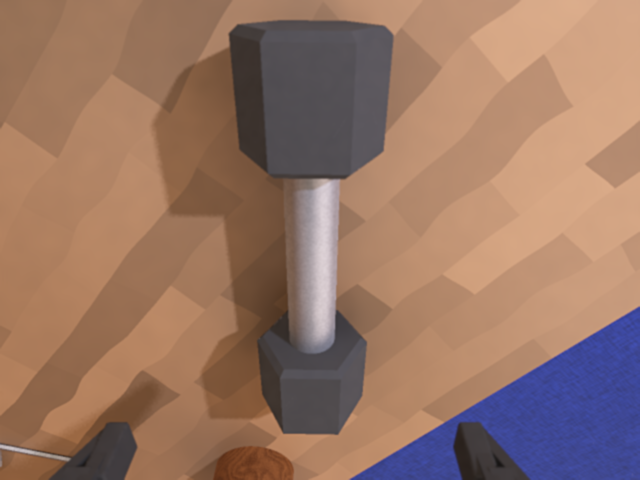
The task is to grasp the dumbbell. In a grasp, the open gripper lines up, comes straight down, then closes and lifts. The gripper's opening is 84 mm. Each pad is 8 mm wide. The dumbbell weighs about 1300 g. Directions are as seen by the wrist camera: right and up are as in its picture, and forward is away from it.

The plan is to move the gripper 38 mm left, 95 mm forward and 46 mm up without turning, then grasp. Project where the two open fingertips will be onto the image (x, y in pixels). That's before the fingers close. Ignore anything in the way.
(141, 250) and (314, 249)

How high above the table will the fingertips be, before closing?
20 mm

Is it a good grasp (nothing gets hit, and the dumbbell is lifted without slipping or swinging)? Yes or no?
No
